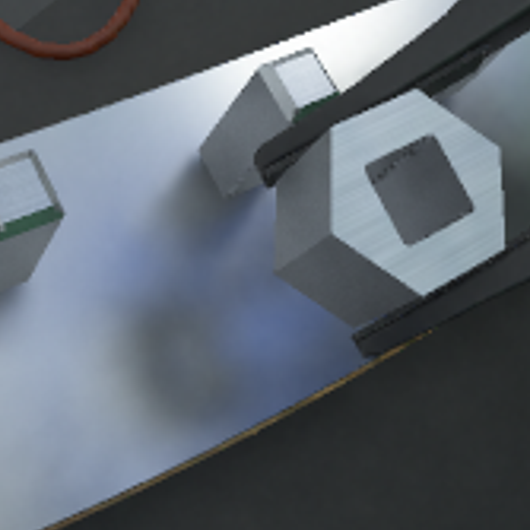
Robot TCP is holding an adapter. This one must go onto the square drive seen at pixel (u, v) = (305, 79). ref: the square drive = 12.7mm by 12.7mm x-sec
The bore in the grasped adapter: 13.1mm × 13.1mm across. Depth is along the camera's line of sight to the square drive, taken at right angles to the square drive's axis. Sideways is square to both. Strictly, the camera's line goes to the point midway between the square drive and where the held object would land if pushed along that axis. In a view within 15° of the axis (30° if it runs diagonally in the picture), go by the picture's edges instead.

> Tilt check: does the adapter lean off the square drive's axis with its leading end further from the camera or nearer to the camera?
Further
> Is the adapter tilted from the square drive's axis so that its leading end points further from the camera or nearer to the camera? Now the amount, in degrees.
4° further
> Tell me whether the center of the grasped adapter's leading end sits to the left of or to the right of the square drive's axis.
Right
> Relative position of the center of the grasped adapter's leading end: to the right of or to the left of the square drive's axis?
Right
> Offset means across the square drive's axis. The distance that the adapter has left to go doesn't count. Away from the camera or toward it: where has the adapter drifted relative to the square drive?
Toward it
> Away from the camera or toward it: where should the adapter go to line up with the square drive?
Away from it
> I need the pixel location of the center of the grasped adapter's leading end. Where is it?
(353, 234)
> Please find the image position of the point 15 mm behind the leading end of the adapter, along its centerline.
(392, 208)
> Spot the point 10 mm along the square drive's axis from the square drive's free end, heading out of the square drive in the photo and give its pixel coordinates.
(326, 53)
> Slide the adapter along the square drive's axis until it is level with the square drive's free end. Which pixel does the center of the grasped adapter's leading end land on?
(331, 252)
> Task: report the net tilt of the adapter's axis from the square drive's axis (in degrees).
5
